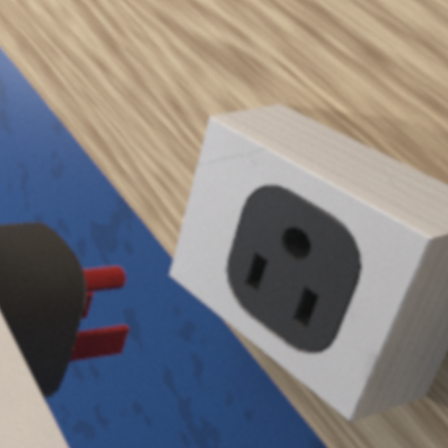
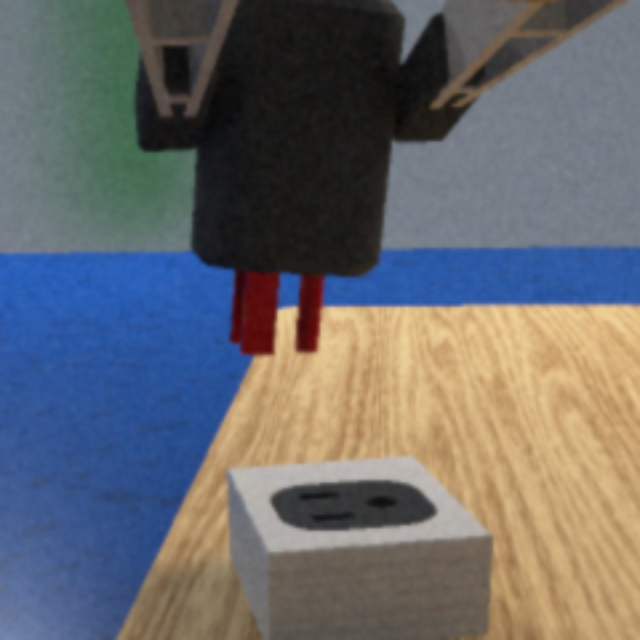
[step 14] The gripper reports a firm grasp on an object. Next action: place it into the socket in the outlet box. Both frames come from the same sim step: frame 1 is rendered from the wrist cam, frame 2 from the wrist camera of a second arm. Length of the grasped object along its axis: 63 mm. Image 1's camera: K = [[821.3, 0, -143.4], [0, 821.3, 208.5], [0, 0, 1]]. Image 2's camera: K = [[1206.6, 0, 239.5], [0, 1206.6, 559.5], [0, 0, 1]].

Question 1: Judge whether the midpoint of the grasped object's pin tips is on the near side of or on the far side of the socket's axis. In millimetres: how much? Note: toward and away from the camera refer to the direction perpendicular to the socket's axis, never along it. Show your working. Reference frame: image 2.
Image 2: tip at (276, 350), socket at (351, 503)
Image 1: tip at (112, 300), socket at (287, 268)
Let g be the gap along the axis, d the offset away from image 2's camera, and s the offset to the right in image 2
s ≈ -14.5 mm
In image 2 it looks 29.9 mm out along the axis: 0.95 g + 0.32 d + 0.01 s = 29.9
In image 1 it looks -2.6 mm across the axis (down is positive): -0.83 d - 0.55 s = -2.6
Solving: g = 27.3 mm, d = 12.7 mm
So: 12.7 mm to the far side

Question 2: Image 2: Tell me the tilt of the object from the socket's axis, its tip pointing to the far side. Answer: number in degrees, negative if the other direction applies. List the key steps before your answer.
If it were straight, the object would be seen about 78° from end-on
It's seen about 81° from end-on
Its back end leans 81 - 78 = 3° to the far side, so its tip points to the near side
So: -3
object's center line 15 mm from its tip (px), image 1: (51, 308)
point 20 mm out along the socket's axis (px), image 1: (206, 289)
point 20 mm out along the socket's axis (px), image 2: (352, 403)
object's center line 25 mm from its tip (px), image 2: (287, 218)
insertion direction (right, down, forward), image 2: [0.03, 0.93, 0.37]
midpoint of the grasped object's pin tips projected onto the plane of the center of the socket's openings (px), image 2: (278, 484)
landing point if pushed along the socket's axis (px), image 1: (216, 274)

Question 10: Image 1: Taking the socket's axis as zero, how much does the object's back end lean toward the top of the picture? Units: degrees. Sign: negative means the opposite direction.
6

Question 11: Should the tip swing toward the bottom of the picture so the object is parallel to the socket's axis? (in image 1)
no

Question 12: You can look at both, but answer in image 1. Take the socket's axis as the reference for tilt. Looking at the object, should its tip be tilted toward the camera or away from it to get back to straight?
toward

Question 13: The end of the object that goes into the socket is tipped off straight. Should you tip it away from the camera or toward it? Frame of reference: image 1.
toward
